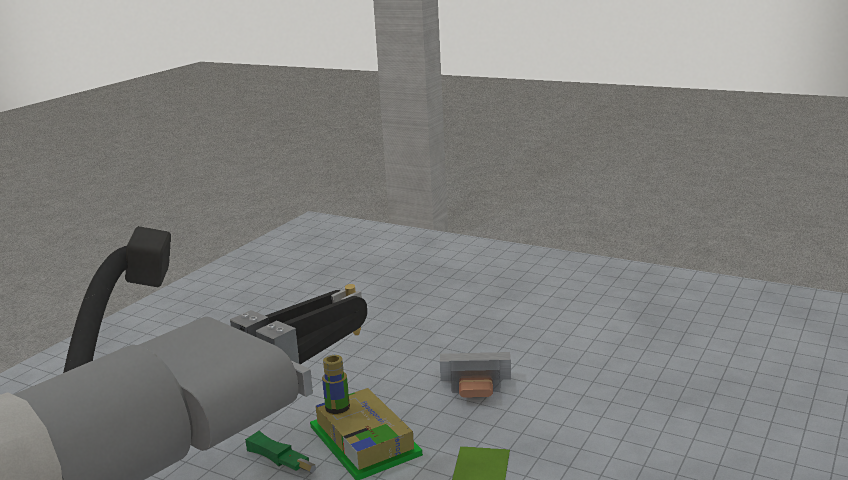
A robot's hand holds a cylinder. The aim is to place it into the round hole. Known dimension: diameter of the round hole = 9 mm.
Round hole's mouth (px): (332, 359)
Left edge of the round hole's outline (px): (326, 359)
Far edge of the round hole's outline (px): (332, 356)
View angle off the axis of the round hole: 61.3 deg
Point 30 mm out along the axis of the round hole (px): (328, 321)
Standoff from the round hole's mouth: 26.9 mm
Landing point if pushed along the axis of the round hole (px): (360, 368)
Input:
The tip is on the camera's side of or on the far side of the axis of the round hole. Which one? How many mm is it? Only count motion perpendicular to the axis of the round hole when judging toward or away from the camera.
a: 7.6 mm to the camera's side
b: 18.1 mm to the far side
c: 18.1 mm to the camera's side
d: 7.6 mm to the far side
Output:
c
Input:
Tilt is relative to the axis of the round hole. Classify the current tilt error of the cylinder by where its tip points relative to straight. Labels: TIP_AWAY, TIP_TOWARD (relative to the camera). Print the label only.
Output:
TIP_AWAY
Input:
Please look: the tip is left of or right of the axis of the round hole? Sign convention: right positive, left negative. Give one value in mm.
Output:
18.3
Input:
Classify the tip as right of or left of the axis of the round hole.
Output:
Right
